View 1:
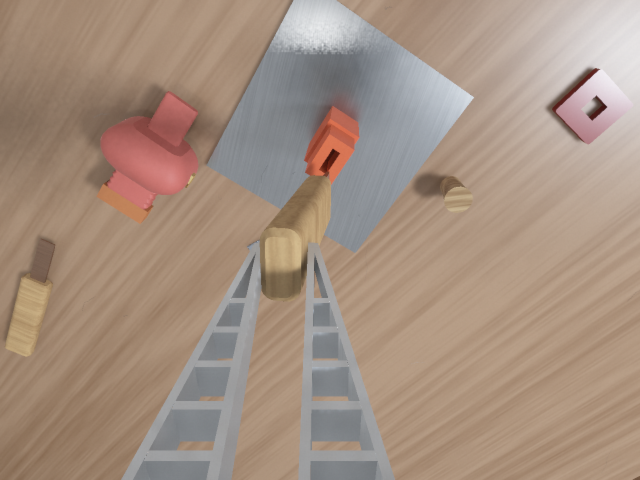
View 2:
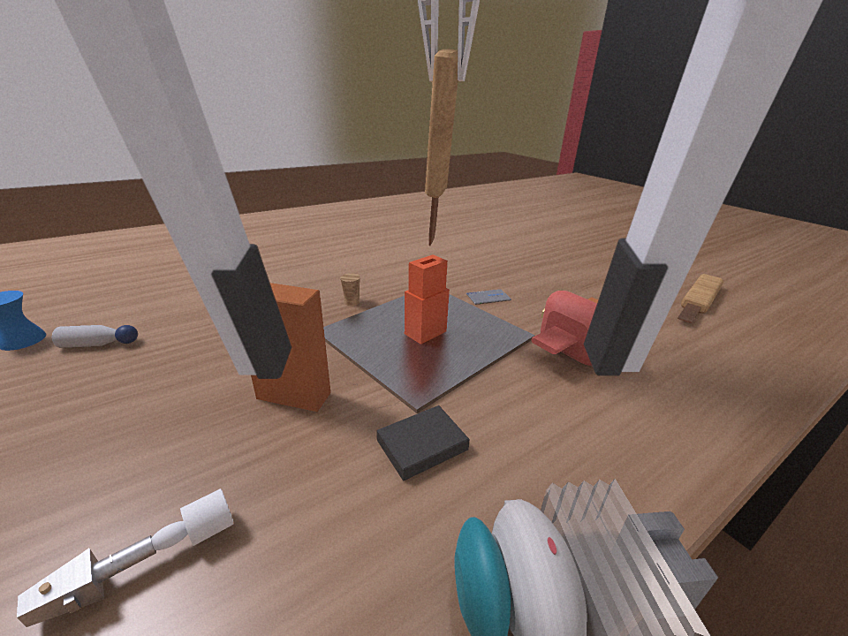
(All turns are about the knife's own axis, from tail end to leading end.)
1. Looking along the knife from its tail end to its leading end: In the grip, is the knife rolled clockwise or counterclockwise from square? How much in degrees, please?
clockwise, 1°
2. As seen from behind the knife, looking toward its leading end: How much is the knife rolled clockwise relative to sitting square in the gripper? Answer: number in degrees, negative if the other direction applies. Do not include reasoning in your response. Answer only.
1
